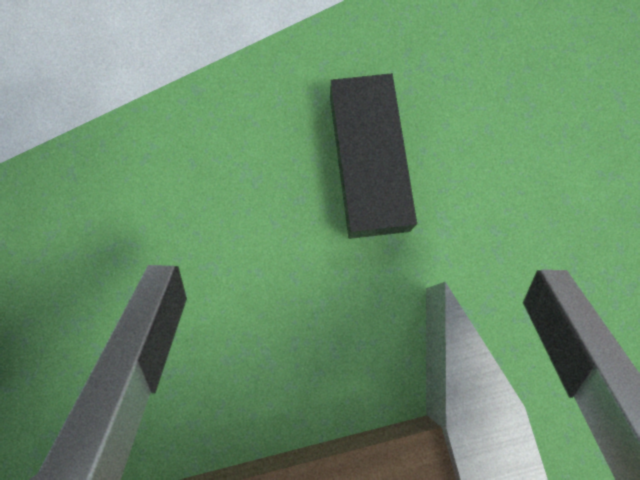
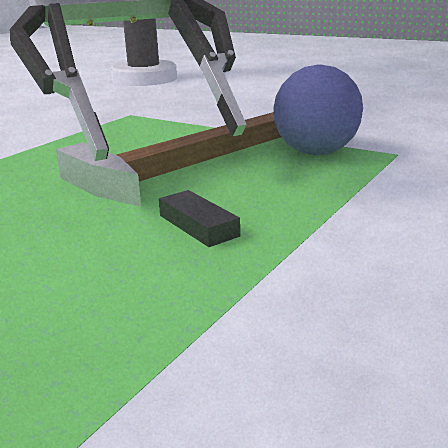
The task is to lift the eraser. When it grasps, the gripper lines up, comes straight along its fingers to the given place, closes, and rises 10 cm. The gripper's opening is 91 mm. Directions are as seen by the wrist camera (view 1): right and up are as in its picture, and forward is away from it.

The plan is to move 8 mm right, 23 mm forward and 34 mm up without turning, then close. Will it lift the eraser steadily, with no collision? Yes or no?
No
